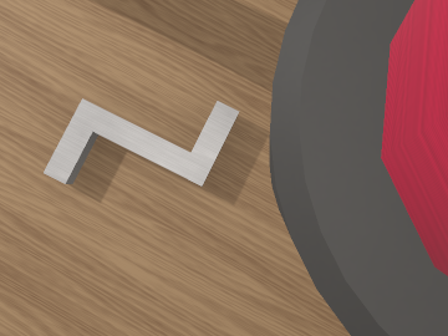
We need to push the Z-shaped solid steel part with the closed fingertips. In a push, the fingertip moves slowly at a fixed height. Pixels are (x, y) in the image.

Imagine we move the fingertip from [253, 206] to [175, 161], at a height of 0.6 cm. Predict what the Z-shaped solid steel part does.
It slides along with almost no turn.
